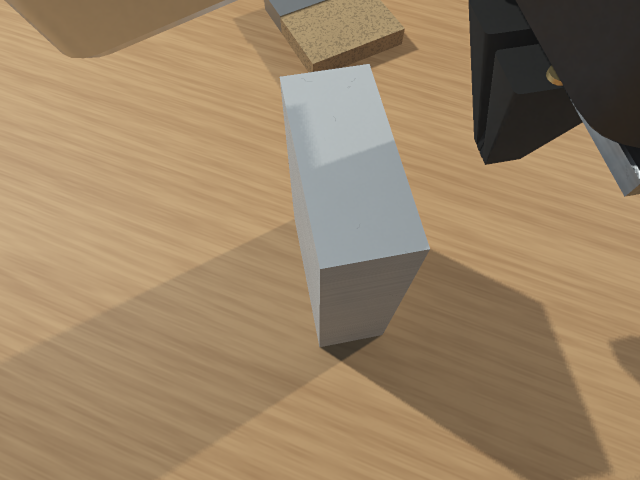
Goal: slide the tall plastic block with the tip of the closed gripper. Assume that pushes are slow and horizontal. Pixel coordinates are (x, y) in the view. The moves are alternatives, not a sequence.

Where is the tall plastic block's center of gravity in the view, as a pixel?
[340, 229]

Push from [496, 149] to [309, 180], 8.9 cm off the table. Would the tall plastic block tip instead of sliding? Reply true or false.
true

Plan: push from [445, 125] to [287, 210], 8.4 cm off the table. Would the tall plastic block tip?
Yes.
